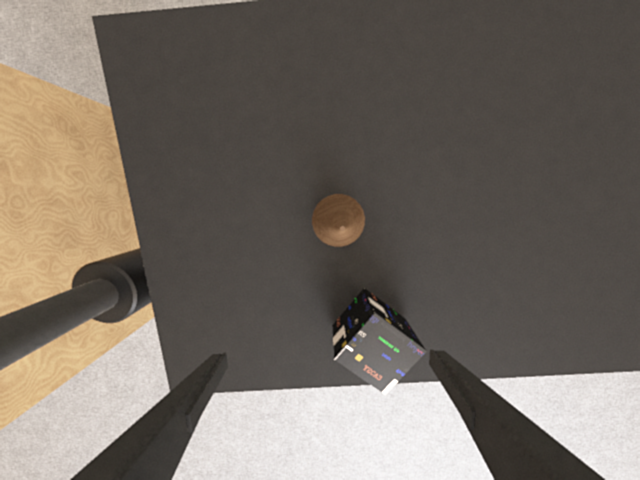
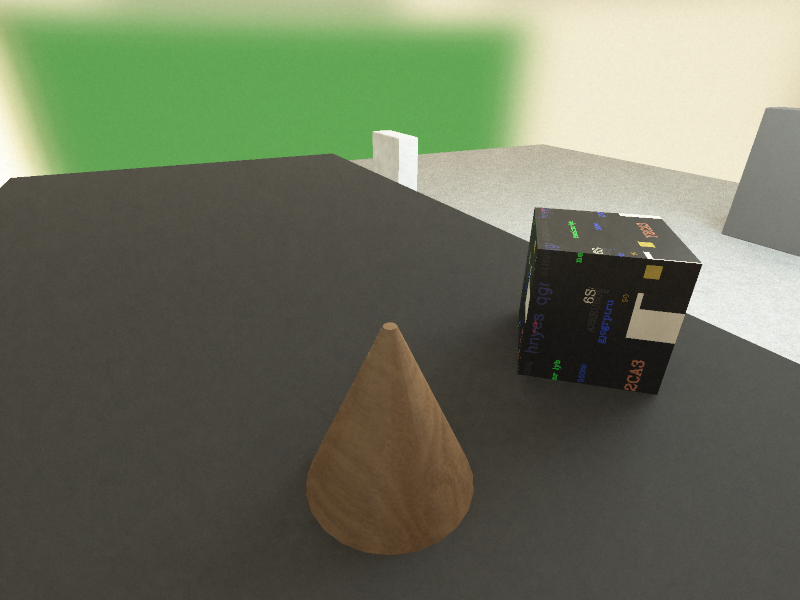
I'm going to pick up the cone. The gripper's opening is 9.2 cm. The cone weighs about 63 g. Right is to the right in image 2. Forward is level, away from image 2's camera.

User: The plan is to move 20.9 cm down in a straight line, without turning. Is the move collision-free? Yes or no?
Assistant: Yes
